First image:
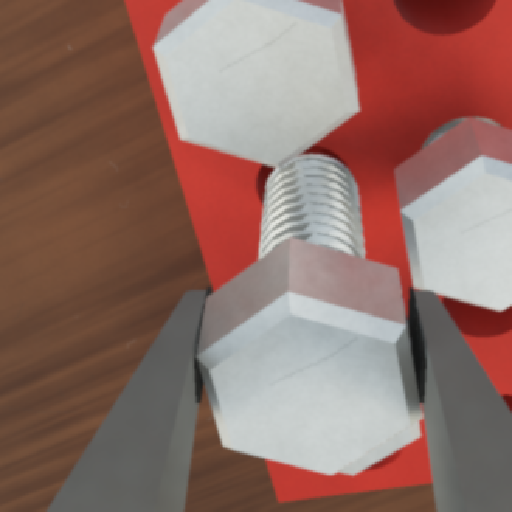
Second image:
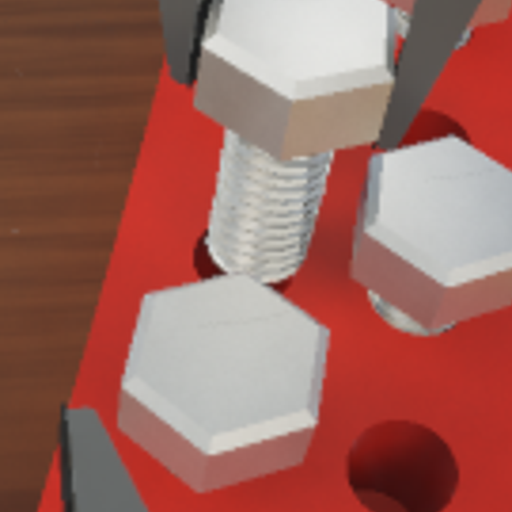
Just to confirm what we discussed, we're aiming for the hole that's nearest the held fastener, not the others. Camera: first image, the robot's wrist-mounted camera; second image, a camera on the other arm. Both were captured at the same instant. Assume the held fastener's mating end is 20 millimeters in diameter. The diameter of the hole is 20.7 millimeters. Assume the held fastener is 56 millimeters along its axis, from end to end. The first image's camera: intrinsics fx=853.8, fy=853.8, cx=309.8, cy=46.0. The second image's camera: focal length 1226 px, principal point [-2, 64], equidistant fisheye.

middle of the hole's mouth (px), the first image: [304, 185]
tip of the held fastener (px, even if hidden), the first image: [311, 192]
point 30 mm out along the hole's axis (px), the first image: [303, 281]
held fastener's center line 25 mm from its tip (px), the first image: [311, 266]
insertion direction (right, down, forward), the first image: [0.00, -0.43, 0.90]
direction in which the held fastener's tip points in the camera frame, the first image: [0.00, -0.38, 0.92]
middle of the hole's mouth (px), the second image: [245, 259]
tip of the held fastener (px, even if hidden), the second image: [256, 246]
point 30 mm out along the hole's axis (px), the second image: [265, 157]
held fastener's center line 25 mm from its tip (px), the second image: [276, 155]
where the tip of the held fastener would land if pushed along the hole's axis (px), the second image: [254, 258]
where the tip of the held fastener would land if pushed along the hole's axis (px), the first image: [311, 181]
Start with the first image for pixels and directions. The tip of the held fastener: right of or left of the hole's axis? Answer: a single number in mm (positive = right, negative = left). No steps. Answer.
2
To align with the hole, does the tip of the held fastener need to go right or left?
left
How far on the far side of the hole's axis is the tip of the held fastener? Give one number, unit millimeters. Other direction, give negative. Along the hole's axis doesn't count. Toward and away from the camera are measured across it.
-1
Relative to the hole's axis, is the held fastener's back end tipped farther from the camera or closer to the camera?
closer
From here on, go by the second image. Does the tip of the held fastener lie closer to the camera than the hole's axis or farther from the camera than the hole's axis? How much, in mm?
1 mm farther
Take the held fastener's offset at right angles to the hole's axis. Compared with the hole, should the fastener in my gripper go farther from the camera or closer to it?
It should go closer to the camera.
